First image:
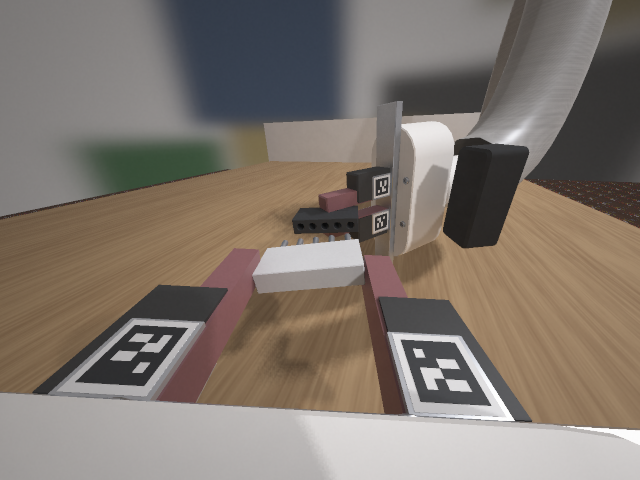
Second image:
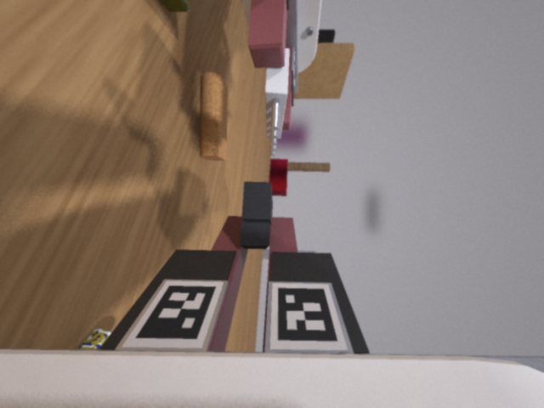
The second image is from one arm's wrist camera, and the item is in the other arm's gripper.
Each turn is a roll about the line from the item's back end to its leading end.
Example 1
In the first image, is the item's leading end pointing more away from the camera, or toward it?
Away
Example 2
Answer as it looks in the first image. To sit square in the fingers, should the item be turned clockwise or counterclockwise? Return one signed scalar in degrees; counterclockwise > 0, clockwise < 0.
-10
